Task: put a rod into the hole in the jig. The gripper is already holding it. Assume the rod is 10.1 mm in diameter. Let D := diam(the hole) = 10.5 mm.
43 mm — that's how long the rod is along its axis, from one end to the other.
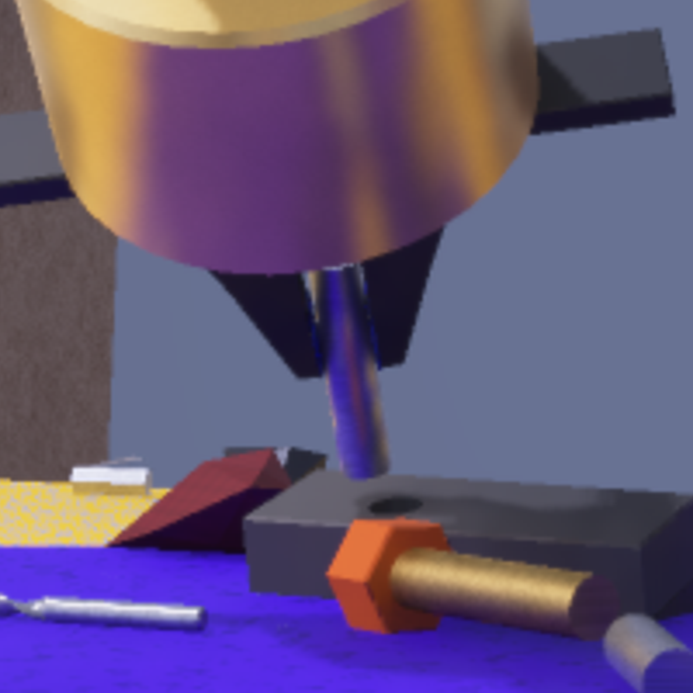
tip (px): (367, 468)
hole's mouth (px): (395, 506)
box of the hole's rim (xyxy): [367, 497, 422, 515]
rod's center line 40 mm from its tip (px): (336, 274)
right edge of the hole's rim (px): (422, 503)
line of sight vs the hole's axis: 72°
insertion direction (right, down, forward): [0.04, 0.97, 0.25]
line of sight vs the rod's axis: 68°
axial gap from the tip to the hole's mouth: 6.3 mm
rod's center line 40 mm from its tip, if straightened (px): (350, 268)
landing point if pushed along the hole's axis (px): (370, 499)
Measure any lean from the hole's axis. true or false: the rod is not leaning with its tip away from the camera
false
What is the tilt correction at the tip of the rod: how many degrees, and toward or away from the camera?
5° toward the camera
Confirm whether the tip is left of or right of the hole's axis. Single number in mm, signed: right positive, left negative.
-4.7
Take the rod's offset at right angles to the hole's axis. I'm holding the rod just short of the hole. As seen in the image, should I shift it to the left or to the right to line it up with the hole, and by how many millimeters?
To the right, 4.7 mm
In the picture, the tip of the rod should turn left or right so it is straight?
left
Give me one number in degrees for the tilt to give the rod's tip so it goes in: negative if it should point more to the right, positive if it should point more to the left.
+4°
